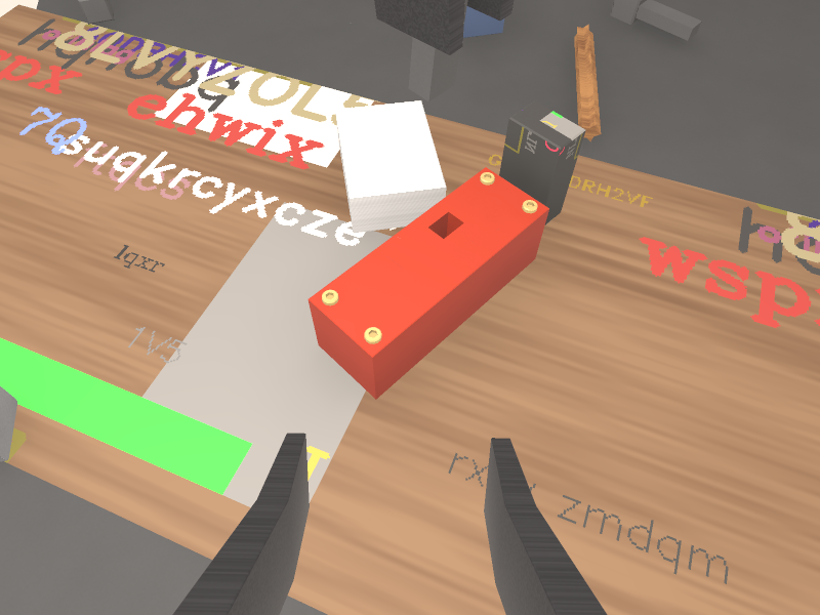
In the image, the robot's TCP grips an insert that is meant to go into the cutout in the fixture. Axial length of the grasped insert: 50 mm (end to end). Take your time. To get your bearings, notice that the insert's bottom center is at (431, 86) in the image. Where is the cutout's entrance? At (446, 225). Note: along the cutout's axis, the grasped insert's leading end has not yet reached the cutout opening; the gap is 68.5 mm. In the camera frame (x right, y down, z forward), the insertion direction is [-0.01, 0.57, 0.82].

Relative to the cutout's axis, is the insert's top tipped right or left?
Right

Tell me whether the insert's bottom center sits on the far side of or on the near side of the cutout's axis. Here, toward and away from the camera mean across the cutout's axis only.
Near side

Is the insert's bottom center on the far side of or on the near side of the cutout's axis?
Near side

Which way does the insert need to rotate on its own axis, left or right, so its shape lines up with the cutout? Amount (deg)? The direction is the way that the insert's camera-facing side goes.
Left, 2 degrees

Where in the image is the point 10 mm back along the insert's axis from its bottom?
(435, 53)

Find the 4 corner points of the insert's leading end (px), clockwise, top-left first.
(408, 88), (434, 72), (454, 85), (428, 101)

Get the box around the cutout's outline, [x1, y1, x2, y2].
[427, 211, 464, 239]

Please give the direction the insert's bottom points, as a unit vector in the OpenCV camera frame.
[-0.07, 0.56, 0.83]

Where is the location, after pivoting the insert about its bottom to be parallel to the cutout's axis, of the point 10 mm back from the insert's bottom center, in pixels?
(433, 53)

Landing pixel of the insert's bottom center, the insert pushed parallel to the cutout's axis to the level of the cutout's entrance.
(424, 249)
